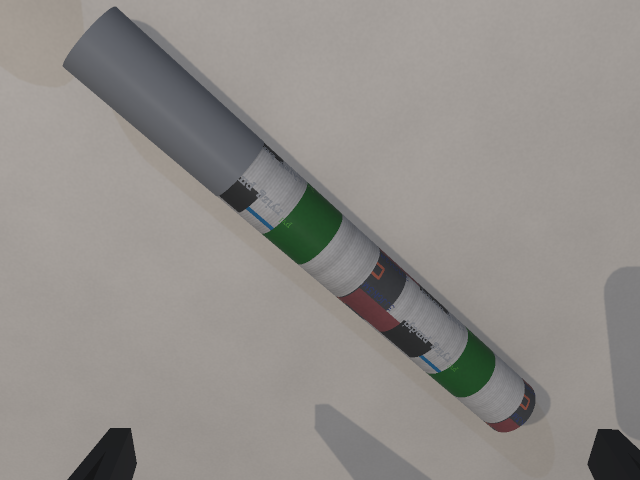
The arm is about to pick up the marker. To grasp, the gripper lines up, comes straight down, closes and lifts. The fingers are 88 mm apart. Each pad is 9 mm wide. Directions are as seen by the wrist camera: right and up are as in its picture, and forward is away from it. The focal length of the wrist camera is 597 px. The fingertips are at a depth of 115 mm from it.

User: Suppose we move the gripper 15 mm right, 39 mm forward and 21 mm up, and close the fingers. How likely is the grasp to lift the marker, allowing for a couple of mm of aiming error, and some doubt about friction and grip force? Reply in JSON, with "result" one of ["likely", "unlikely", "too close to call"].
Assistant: {"result": "too close to call"}

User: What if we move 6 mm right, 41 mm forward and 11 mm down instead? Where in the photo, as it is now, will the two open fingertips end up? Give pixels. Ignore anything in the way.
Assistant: (207, 434) and (544, 435)
